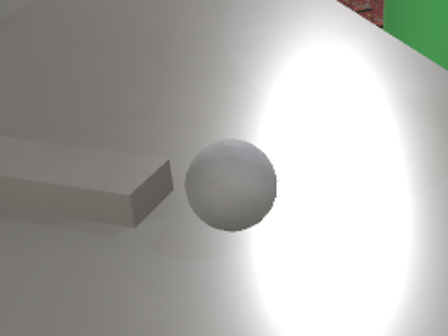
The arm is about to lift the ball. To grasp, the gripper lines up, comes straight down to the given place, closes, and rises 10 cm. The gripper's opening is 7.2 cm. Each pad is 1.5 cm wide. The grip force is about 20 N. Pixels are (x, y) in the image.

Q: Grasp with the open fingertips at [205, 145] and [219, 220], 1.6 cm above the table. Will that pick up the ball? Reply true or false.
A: true
